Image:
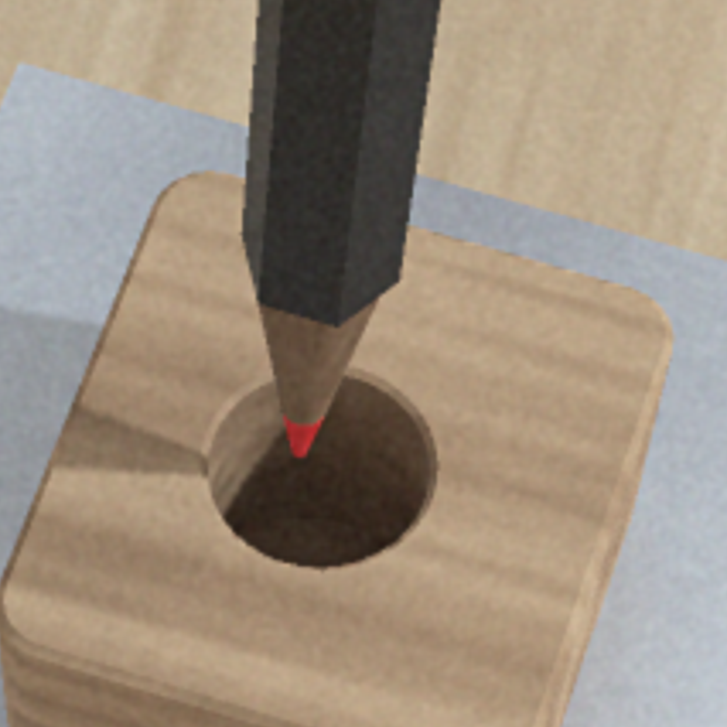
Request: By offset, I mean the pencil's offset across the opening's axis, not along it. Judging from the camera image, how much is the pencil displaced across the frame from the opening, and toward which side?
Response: 1.4 mm toward the left

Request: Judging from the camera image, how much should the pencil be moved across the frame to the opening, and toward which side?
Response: 1.4 mm toward the right

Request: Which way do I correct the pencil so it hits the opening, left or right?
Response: right

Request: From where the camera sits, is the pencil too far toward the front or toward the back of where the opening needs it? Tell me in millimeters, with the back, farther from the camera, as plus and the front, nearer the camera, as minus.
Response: -1.5 mm

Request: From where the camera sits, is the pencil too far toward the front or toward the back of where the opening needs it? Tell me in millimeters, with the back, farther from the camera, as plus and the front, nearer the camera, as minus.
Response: -1.5 mm

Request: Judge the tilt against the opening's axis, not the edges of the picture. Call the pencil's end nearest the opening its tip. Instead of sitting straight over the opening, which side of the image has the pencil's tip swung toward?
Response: Left
